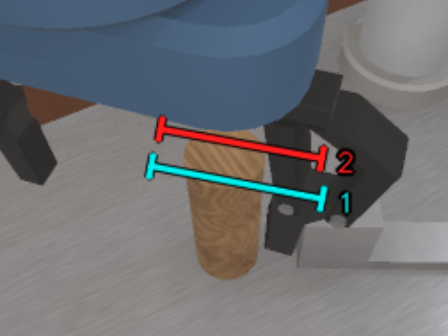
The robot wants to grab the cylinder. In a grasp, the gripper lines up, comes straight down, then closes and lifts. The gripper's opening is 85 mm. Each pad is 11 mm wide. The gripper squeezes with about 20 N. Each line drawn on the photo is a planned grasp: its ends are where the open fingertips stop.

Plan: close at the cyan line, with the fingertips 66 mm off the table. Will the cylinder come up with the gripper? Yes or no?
Yes
